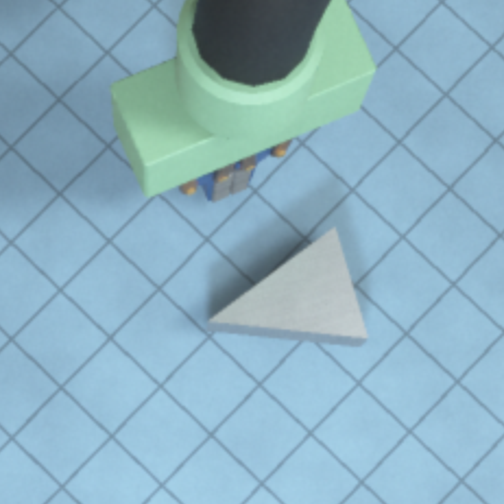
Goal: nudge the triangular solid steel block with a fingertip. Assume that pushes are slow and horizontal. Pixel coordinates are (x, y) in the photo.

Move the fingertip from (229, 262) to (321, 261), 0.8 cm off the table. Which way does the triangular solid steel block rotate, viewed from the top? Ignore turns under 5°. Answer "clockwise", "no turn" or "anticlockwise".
clockwise
